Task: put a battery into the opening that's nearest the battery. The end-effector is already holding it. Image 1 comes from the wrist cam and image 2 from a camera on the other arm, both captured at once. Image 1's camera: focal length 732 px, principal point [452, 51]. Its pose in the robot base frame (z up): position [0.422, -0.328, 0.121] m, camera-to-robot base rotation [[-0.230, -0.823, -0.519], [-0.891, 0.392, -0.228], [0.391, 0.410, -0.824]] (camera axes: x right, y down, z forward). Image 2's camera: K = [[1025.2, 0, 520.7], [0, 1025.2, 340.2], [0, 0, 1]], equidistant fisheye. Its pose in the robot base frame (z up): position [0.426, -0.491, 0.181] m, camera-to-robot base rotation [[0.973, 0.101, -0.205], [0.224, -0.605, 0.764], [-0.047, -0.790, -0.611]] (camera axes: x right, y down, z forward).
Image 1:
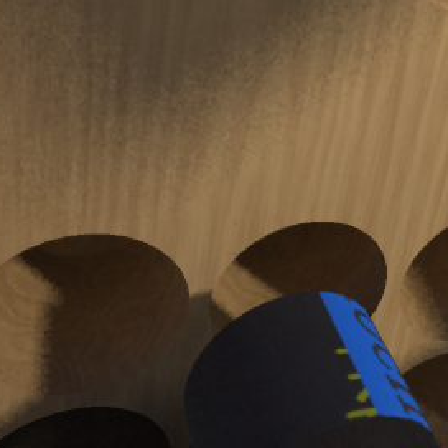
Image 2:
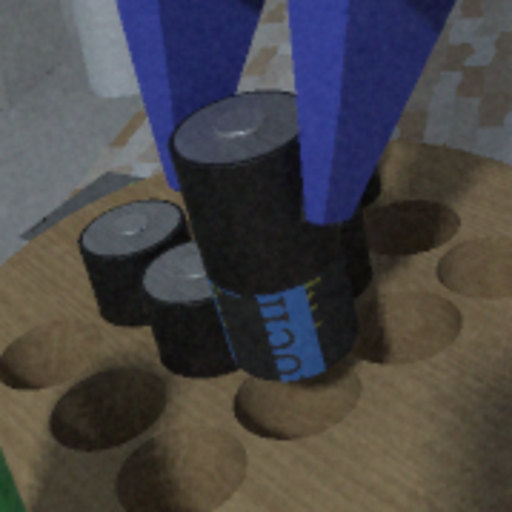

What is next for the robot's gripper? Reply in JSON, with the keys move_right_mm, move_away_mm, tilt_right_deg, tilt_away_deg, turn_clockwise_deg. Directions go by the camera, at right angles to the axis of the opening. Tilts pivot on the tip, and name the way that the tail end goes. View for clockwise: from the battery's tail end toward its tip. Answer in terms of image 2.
{"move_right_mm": -2.9, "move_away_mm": -5.9, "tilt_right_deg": 2, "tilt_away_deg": 4, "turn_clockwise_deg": 0}
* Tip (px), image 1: [285, 370]
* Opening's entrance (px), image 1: [302, 295]
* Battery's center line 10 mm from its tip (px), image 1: [302, 416]
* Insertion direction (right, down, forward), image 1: [-0.39, -0.41, 0.82]
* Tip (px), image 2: [294, 336]
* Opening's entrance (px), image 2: [296, 395]
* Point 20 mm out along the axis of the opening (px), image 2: [281, 332]
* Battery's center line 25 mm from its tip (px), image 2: [273, 257]
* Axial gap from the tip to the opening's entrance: 0.0137 m
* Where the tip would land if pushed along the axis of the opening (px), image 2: [304, 378]
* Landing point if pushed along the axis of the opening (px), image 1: [270, 313]
